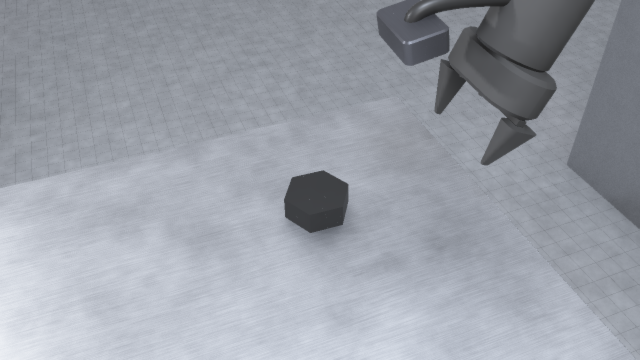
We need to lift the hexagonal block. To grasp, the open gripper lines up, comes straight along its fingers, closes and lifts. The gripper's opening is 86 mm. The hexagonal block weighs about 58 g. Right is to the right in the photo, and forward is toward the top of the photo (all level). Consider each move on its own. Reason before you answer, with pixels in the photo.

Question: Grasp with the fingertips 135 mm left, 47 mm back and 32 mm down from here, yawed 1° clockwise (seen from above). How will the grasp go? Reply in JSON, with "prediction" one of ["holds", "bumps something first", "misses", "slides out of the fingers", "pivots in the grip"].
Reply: Open fingertips: [308, 168] and [336, 225]
Their height above the table: 18 mm
Way in: clear.
The fingers overlap it by 8 mm from their tips.
Width at the pads: 55 mm
Once gripped, the pads press on it head-on.
Weight: about 58 g
Center of mass: [316, 200]
The pads can hold that.
Answer: {"prediction": "holds"}

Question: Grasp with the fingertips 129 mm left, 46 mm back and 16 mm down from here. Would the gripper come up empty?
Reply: Open fingertips: [312, 154] and [344, 211]
Their height above the table: 35 mm
Way in: clear.
Between the pads: nothing. They close 10 mm short of it.
Answer: Yes

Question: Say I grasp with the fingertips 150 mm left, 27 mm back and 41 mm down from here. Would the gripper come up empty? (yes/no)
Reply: Open fingertips: [294, 163] and [321, 217]
Their height above the table: 9 mm
Way in: a finger hits the hexagonal block at [331, 204].
Answer: yes
